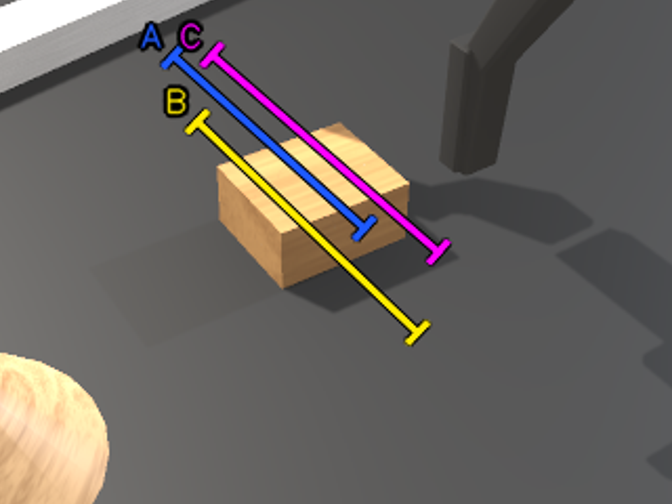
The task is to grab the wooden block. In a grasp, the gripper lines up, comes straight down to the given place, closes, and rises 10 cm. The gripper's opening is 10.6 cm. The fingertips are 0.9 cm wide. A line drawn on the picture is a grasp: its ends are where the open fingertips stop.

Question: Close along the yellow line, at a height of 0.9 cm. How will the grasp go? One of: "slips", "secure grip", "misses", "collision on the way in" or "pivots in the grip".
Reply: secure grip
